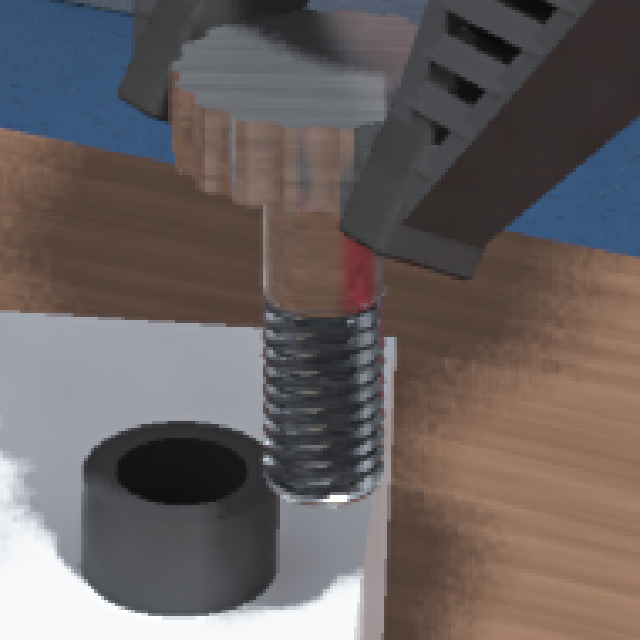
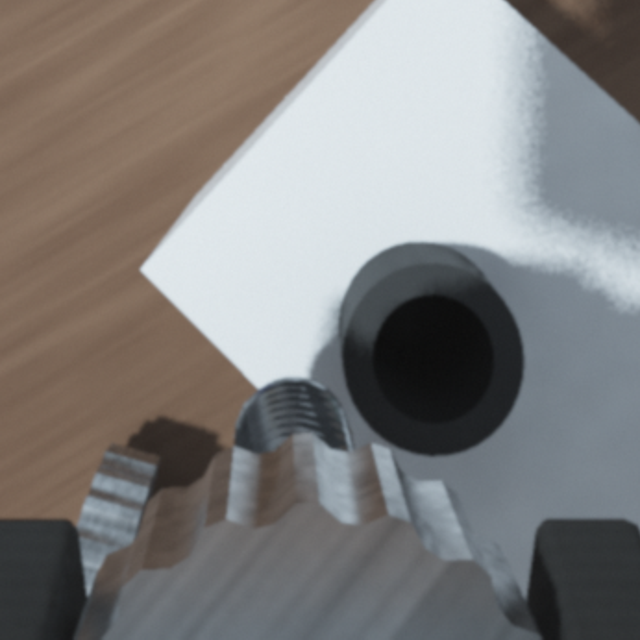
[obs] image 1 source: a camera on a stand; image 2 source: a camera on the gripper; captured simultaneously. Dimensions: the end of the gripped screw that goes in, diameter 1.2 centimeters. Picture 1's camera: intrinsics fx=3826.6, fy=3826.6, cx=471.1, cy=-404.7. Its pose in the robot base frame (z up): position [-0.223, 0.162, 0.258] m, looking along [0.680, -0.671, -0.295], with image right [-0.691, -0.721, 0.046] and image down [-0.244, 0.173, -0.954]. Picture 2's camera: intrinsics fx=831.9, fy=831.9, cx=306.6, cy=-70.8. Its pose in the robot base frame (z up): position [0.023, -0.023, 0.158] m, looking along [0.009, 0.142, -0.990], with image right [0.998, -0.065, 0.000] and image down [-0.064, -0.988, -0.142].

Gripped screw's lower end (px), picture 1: (323, 478)
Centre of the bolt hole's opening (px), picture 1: (181, 471)
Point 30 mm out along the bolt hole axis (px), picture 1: (188, 196)
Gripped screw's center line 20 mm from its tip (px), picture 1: (323, 290)
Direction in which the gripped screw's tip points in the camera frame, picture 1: [-0.01, 0.96, 0.28]
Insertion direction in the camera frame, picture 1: [-0.05, 0.95, 0.30]
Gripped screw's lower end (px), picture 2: (292, 435)
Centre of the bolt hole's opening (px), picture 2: (433, 358)
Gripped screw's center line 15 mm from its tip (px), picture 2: (296, 514)
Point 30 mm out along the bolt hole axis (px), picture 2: (495, 510)
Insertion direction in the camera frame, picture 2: [0.00, 0.14, 0.99]
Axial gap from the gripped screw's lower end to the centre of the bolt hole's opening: 4.3 mm
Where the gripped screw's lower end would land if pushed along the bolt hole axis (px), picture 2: (293, 416)
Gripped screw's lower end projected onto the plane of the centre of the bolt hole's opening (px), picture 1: (322, 518)

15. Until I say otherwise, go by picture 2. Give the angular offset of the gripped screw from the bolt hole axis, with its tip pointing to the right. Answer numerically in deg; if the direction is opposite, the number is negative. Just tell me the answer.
-2

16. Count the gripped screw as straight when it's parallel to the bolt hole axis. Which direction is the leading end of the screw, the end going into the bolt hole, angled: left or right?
left

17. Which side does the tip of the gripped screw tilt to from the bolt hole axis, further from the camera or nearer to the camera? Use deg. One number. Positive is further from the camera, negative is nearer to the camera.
0

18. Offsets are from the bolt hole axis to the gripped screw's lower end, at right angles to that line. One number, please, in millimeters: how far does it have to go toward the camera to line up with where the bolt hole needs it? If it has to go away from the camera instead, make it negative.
+3.3 mm

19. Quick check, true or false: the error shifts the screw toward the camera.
False

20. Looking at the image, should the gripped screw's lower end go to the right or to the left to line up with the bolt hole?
Right
